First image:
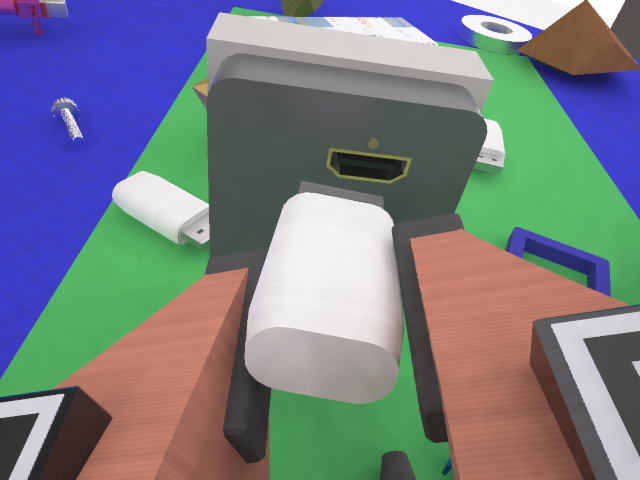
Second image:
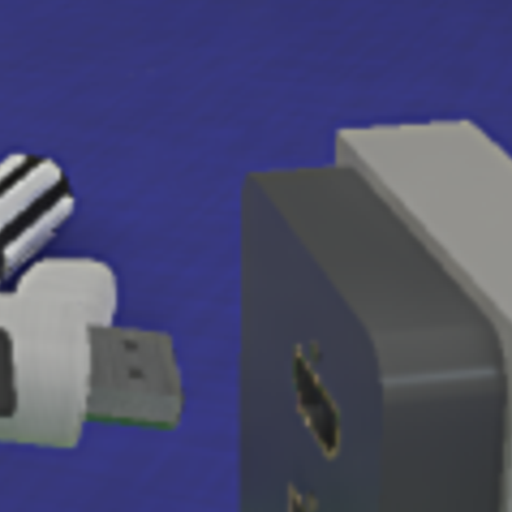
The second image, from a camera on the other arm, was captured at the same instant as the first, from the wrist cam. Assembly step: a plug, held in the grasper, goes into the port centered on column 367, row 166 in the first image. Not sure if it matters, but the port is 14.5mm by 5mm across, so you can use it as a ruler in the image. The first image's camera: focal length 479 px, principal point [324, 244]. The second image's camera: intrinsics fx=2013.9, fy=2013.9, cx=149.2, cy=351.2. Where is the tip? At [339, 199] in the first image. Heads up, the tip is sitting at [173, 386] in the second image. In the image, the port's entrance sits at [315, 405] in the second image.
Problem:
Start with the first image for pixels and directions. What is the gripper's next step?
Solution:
Swing the plug's tail end 3.2° right and 11.6° to the far side, pivoting on its tip. Move the plug 5.4 mm right and 2.0 mm to the far side. Then push it straight in.
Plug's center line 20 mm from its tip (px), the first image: [332, 265]
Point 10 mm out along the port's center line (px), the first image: [371, 198]
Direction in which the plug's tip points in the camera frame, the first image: [0.08, -0.52, 0.85]
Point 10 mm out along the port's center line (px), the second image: [210, 415]
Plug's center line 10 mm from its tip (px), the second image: [68, 373]
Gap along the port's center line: 12.2 mm
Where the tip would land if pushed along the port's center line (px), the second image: [299, 374]
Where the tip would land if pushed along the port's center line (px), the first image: [338, 160]
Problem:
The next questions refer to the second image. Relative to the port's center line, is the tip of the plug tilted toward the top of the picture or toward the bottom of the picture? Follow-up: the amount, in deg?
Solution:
12.0° down
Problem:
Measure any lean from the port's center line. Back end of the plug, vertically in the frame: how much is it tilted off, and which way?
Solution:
12.0°, up
